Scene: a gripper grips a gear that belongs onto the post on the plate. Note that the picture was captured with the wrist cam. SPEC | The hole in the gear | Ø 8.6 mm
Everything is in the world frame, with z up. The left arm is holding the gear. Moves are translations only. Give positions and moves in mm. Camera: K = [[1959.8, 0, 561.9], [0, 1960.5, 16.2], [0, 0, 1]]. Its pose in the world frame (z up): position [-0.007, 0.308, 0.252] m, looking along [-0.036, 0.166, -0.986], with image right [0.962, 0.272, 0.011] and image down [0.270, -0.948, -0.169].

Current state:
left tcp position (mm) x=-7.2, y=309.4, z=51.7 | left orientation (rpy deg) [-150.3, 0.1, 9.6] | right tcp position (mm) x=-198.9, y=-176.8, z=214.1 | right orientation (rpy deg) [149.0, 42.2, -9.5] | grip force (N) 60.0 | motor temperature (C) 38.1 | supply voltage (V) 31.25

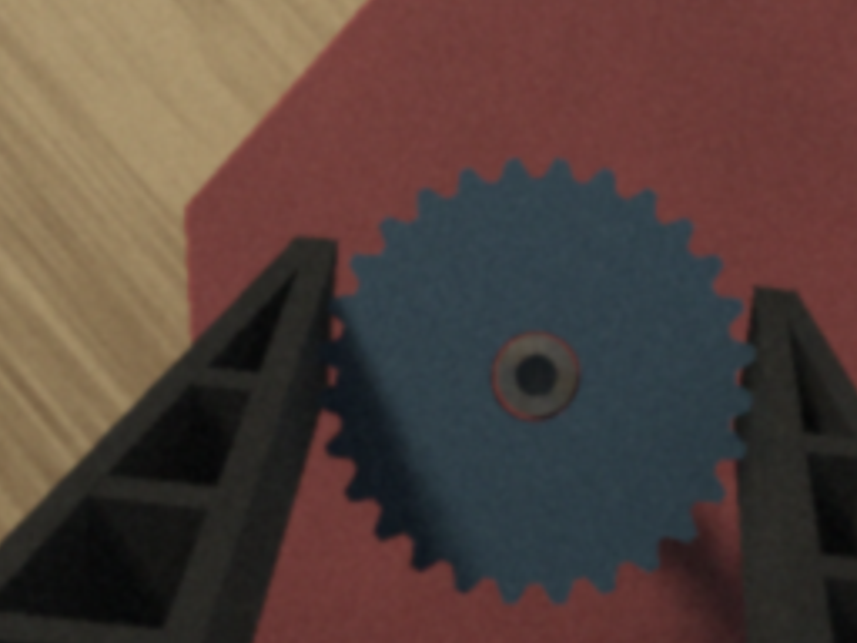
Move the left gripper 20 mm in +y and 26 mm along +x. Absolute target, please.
x=18.8, y=329.4, z=51.7
